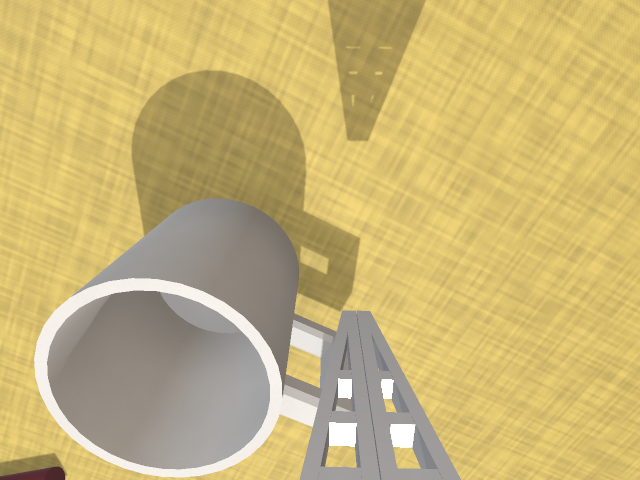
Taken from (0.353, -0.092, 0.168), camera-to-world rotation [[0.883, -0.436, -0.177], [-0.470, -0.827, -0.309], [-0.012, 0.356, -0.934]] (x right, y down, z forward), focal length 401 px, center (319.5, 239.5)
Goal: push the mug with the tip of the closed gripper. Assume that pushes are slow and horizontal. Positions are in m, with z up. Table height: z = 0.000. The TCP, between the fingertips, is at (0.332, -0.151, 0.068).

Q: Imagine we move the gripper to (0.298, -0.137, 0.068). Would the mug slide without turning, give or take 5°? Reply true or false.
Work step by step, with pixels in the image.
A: The push goes from (355, 317) to (228, 327).
In the image, it goes mostly left.
The center of mass is at (219, 314). Projected to the push's height, it's at (191, 374).
The push's line passes above the center of mass.
Pushing left, above the center of mass, turns it counterclockwise.
Answer: false

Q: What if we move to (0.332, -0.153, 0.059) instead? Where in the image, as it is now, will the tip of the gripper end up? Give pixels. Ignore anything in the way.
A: (356, 306)

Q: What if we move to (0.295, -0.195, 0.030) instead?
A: (315, 381)
